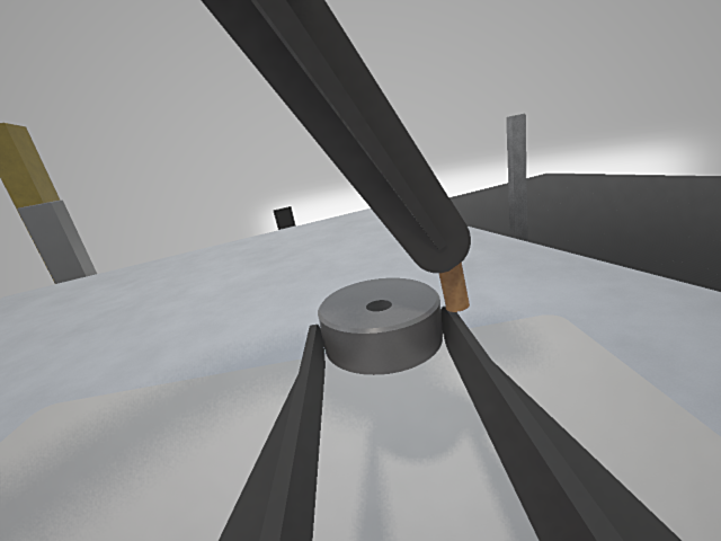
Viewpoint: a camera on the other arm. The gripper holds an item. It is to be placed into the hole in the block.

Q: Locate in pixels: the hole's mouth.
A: [378, 305]

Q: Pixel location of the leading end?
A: [457, 306]

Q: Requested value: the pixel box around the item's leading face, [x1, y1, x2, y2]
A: [446, 300, 469, 312]

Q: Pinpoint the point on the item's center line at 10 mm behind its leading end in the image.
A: [452, 281]

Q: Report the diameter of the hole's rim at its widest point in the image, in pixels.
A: 26 px

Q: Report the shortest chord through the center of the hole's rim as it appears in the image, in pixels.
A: 11 px

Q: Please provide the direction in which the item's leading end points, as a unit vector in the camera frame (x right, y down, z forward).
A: [0.27, 0.91, 0.32]

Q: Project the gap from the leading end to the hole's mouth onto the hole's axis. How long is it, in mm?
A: 1.4 mm

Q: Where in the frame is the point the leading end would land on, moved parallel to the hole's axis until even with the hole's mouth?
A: [457, 309]

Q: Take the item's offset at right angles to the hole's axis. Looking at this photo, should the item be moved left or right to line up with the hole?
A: It should be moved left.

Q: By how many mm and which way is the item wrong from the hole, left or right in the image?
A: 29.0 mm right

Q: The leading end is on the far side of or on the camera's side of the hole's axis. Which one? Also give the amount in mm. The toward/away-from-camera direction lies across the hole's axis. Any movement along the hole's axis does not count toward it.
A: Camera's side, 8.9 mm

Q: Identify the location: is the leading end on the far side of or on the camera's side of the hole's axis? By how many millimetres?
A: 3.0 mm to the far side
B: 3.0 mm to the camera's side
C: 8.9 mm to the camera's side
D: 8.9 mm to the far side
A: C
